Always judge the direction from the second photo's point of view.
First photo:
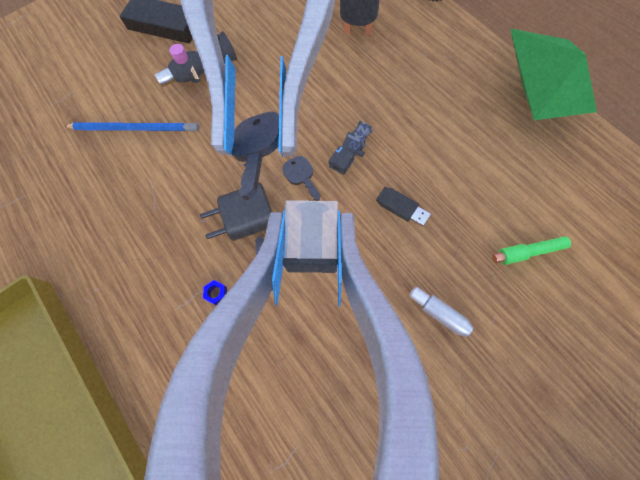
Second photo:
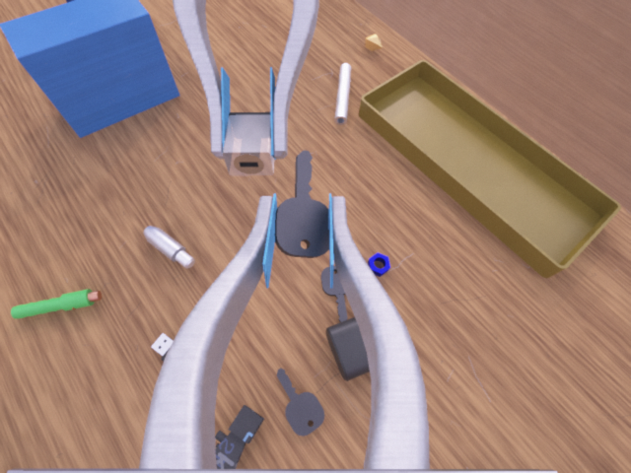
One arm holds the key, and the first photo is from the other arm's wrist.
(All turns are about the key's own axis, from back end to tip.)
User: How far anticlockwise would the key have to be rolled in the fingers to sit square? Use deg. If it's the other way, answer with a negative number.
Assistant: 21
